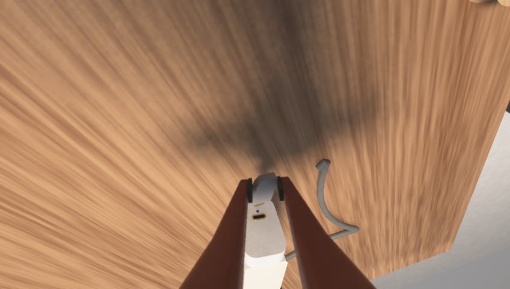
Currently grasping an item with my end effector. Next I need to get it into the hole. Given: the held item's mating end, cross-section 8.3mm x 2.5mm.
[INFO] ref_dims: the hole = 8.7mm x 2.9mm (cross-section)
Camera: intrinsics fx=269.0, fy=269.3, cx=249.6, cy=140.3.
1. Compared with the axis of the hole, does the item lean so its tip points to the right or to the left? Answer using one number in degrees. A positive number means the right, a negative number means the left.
-6

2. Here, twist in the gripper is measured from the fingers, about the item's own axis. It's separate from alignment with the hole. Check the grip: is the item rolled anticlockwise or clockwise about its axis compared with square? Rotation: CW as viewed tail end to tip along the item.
anticlockwise

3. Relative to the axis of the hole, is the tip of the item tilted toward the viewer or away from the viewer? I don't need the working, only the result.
away

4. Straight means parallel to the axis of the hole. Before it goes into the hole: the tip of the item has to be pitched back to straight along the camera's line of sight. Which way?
Toward the lens

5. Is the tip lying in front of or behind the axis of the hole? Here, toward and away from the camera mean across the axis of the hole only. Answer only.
behind
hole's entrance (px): (259, 216)
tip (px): (258, 204)
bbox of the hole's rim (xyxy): [252, 214, 265, 219]
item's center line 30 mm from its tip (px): (265, 181)
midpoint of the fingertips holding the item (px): (264, 182)
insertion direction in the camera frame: [-0.04, 0.75, 0.66]
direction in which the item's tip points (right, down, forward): [-0.12, 0.63, 0.77]
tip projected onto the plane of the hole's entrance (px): (257, 212)
